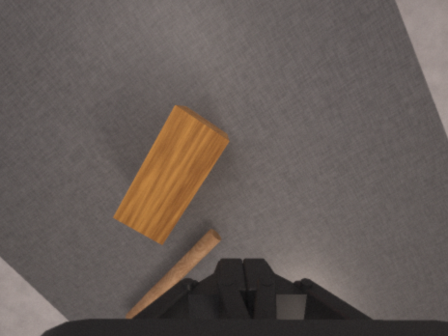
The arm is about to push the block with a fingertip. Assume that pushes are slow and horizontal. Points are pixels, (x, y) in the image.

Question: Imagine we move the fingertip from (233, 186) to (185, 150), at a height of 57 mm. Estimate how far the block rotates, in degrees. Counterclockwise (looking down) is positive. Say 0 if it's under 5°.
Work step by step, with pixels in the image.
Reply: In the image, it goes mostly left.
The center of mass is at (174, 172). Projected to the push's height, it's at (171, 176).
The push's line passes above the center of mass.
Pushing left, above the center of mass, turns it counterclockwise.
Answer: 43
